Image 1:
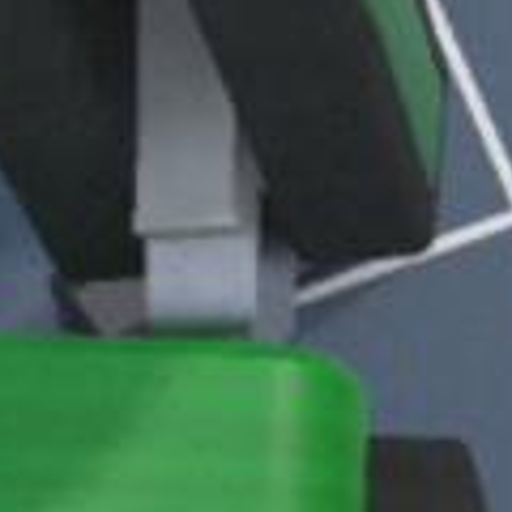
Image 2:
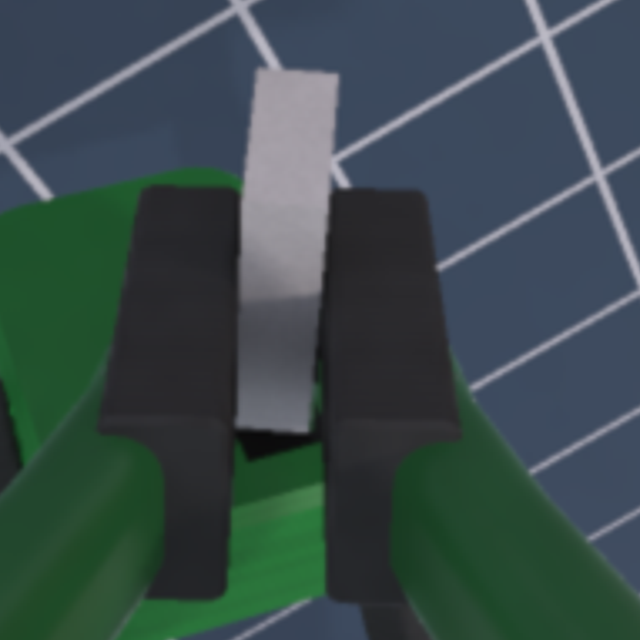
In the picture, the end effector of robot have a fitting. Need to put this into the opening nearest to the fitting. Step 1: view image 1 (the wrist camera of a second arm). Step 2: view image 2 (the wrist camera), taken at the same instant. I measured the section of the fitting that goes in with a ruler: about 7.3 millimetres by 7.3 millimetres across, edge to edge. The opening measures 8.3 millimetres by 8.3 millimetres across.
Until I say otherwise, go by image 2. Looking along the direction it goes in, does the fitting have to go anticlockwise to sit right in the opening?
Yes
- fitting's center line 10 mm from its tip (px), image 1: (223,190)
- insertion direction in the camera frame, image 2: [0.00, 0.72, 0.70]
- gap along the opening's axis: 2 mm
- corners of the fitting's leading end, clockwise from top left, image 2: (247,373), (308,379), (304,431), (241,426)
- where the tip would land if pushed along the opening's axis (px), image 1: (220,379)

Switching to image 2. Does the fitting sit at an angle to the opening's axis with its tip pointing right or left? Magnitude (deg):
1 degree left

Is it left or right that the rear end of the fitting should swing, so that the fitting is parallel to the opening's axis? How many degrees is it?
1 degree left
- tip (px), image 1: (221,346)
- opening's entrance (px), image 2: (275,417)
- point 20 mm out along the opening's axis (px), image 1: (228,81)
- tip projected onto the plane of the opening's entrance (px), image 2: (275,417)
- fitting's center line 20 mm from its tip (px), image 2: (283,274)
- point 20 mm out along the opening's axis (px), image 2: (277,269)
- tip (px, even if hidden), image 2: (275,402)

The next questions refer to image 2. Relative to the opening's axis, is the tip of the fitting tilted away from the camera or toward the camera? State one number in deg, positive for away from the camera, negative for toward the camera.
7

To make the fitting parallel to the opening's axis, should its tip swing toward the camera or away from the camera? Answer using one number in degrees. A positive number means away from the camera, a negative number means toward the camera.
-7
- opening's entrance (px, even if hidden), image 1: (220,379)
